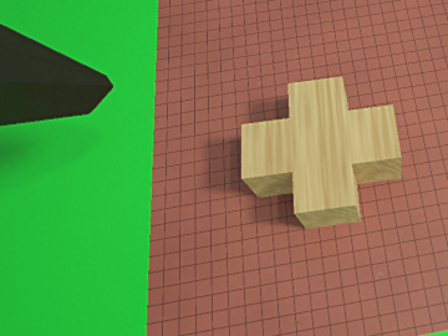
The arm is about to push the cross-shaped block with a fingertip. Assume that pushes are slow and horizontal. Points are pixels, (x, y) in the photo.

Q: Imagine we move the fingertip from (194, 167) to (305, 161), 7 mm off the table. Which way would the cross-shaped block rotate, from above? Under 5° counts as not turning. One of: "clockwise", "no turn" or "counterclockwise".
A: no turn
